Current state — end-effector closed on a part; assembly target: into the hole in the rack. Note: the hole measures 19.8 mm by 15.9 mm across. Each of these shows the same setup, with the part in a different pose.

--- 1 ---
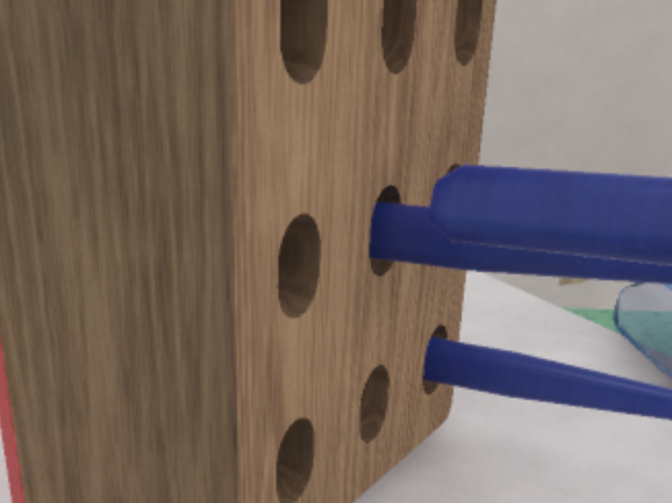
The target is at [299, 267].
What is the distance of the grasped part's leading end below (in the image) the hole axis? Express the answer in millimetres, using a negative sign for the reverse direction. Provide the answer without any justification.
-13.9

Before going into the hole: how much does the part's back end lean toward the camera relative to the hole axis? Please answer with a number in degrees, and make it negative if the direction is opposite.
0

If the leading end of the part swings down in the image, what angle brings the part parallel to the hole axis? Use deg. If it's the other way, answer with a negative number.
0

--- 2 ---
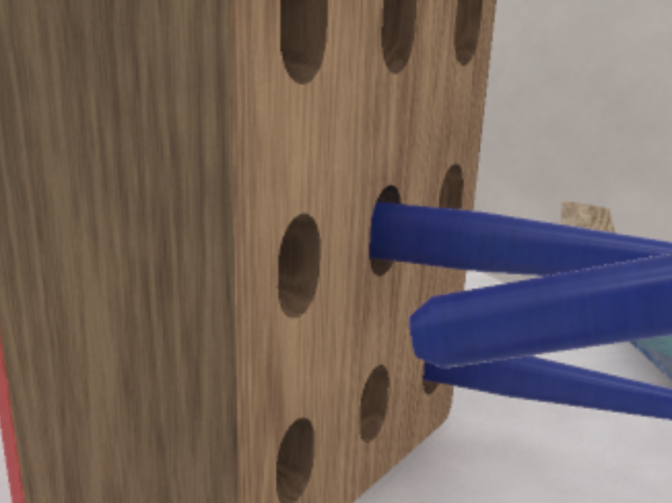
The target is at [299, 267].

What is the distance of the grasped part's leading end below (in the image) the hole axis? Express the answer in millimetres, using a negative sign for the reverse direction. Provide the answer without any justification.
8.8

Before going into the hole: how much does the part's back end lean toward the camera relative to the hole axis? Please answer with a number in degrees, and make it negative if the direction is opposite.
-9

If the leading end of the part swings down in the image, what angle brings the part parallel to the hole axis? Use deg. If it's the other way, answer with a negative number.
-19

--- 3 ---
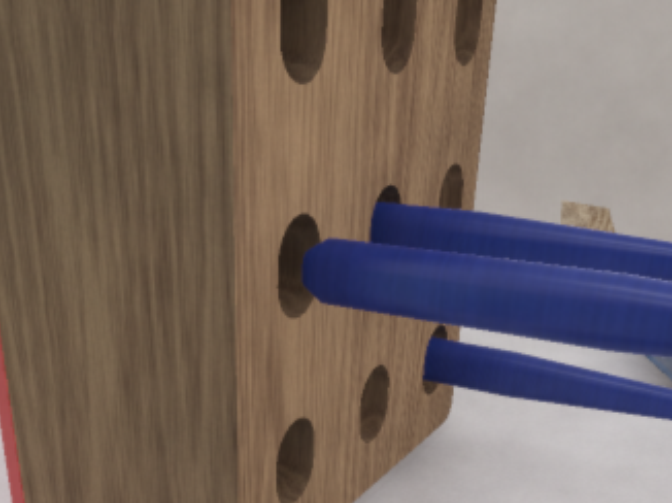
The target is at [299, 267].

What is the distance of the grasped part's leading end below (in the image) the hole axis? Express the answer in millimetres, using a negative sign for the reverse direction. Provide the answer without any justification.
0.0

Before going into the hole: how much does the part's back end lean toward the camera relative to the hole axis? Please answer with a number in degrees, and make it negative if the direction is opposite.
0

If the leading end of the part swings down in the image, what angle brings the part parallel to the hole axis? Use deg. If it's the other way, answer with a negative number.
0

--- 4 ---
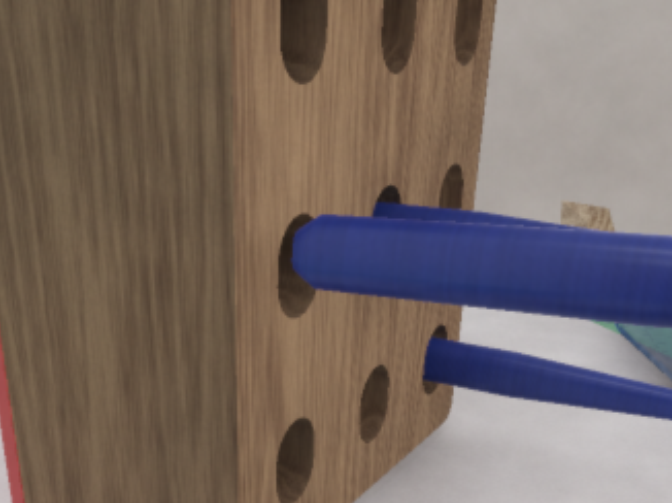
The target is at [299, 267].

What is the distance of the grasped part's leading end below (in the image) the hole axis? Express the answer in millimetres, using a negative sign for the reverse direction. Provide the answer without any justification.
-2.9

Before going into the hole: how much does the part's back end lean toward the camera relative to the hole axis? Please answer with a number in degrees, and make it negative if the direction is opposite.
0

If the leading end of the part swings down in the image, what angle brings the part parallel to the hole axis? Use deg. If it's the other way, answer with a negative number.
-2
